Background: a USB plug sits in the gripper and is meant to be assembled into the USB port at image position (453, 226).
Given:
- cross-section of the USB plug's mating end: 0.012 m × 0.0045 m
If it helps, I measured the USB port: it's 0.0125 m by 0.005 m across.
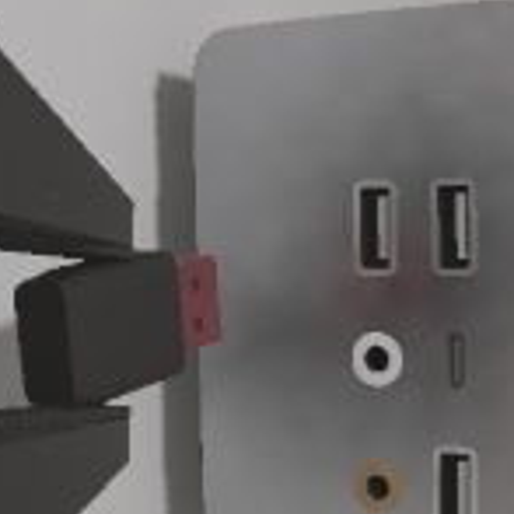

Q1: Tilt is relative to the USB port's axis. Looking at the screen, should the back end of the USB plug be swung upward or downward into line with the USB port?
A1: upward
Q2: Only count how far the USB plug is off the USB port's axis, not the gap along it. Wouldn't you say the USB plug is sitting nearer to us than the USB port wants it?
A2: No
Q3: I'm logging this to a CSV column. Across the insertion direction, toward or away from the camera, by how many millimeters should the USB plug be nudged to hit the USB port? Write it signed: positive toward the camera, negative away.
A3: 28
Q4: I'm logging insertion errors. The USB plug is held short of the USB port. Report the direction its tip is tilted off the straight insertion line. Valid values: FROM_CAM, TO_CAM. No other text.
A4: TO_CAM
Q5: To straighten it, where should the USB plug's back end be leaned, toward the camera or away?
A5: It should be leaned toward the camera.
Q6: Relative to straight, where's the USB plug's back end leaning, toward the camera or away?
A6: It's leaning away from the camera.
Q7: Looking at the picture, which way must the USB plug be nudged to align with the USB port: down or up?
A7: Up
